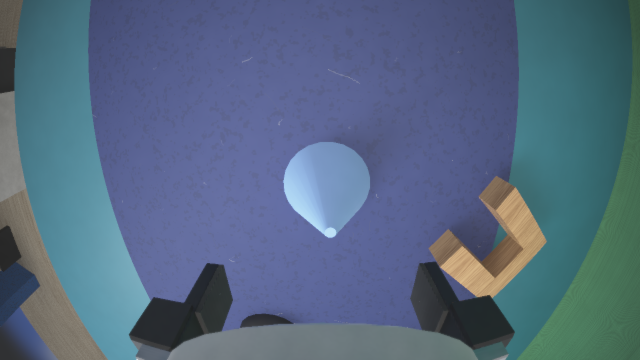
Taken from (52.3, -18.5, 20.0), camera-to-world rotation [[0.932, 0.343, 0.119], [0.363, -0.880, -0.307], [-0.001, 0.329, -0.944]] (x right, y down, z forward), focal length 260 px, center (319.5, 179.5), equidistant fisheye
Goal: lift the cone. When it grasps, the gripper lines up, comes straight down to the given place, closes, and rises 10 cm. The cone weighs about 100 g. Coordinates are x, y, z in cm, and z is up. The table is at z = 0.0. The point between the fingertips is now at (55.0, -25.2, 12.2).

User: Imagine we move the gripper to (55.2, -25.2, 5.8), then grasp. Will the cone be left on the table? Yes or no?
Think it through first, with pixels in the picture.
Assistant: Open fingertips: (262, 215) and (385, 214)
Their height above the table: 5.8 cm
Way in: clear.
The fingers overlap it by 1.9 cm from their tips.
Width at the pads: 2.1 cm
Once gripped, the pads press on it about 25° from head-on.
Weight: about 100 g
Center of mass: (327, 194), 0.0 cm horizontally from the middle of where it's gripped
The pads can hold that.
Answer: No
